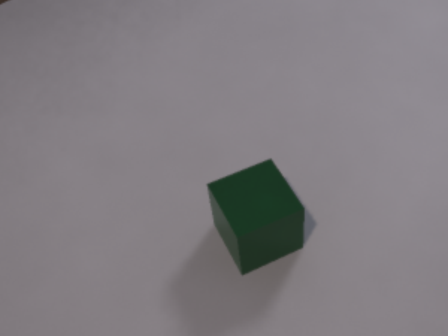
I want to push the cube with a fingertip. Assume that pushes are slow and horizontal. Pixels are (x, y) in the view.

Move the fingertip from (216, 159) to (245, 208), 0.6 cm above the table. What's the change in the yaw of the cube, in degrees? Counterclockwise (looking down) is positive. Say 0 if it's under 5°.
0
